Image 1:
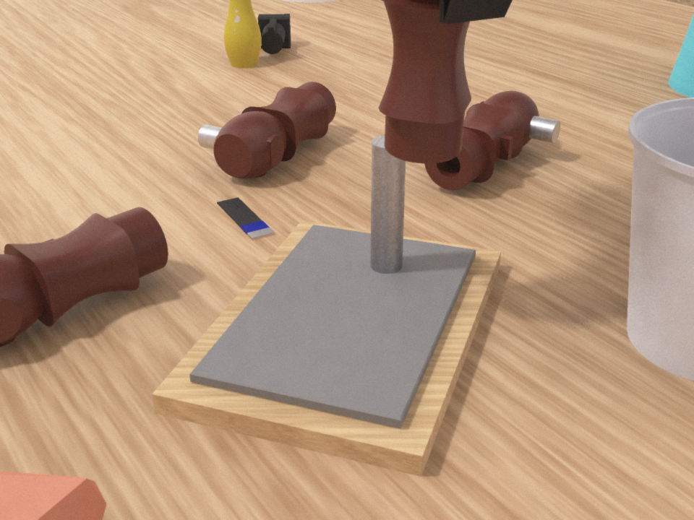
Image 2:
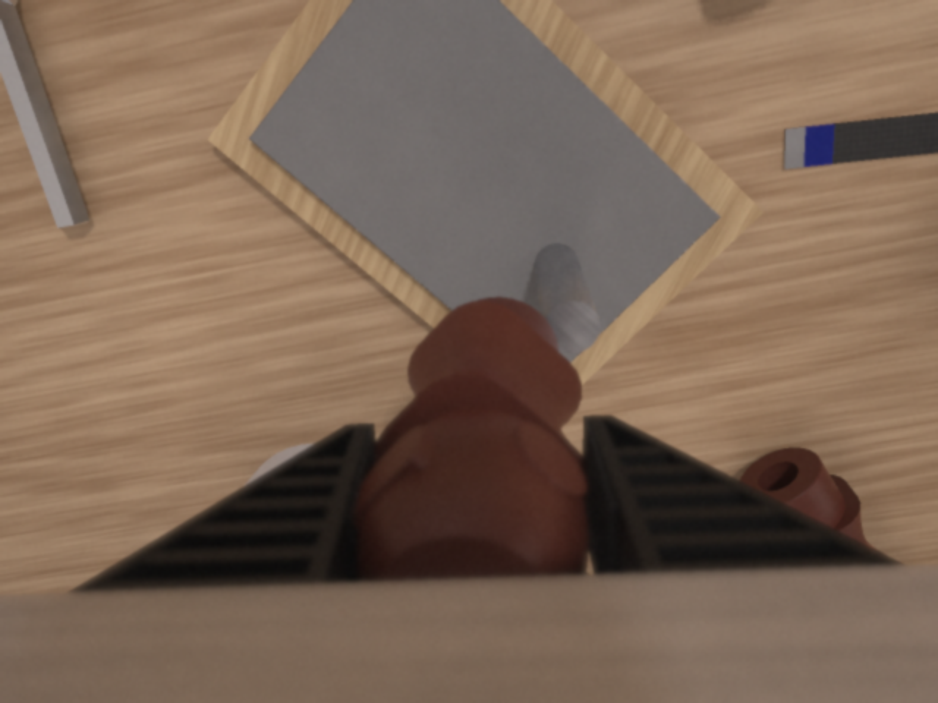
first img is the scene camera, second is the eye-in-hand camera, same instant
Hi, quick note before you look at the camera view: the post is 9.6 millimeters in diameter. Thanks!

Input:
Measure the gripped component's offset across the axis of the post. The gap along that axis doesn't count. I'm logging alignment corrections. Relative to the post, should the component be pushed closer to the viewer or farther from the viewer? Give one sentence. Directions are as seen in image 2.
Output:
It should be pushed closer to the viewer.
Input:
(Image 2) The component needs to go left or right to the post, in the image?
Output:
Right
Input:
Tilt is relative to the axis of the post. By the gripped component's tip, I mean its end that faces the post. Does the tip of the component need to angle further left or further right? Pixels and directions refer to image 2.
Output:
Further left
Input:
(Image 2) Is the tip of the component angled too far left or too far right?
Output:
Too far right
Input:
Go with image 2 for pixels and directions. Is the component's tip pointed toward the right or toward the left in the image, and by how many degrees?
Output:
Toward the right, 2.8°
